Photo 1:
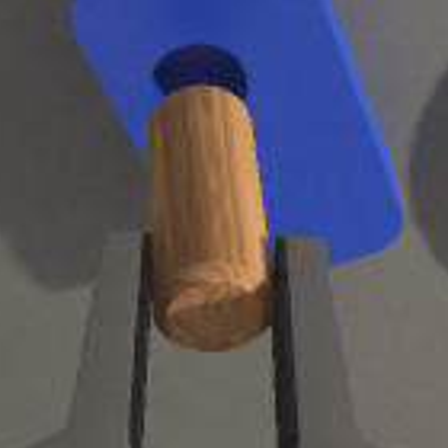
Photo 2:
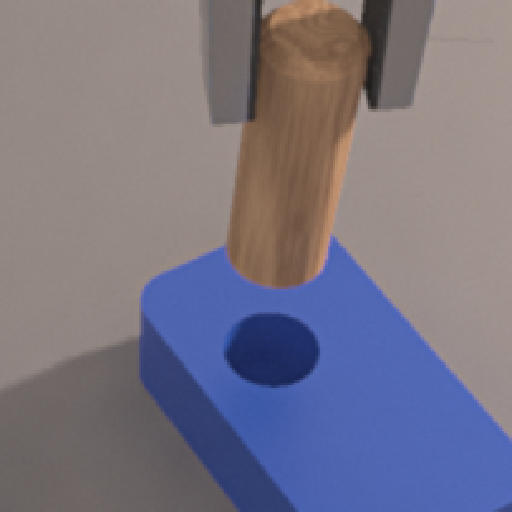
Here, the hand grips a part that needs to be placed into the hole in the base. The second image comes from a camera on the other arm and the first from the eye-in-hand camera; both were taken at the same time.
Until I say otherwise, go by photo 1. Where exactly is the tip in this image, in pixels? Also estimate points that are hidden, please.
(198, 123)
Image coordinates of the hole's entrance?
(198, 87)
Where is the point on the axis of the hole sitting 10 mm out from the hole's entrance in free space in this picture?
(199, 118)
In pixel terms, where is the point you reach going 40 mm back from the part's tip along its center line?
(212, 284)
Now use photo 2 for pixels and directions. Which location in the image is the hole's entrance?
(271, 349)
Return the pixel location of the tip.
(274, 258)
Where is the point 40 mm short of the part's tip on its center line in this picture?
(307, 69)
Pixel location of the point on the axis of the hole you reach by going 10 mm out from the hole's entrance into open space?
(276, 310)
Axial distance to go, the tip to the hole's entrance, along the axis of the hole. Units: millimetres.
18.2 mm
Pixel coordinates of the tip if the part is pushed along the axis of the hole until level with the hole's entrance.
(265, 331)
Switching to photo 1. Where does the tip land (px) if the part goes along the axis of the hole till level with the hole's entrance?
(196, 66)
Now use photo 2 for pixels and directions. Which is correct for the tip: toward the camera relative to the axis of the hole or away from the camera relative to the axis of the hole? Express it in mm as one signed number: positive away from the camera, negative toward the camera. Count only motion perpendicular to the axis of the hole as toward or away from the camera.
4.2
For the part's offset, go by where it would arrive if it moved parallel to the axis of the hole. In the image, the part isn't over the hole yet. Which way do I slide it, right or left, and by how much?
Right, 1.4 mm
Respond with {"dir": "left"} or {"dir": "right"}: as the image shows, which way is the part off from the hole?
{"dir": "left"}
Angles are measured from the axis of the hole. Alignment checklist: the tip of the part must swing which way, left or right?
right
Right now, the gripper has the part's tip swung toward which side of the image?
Left
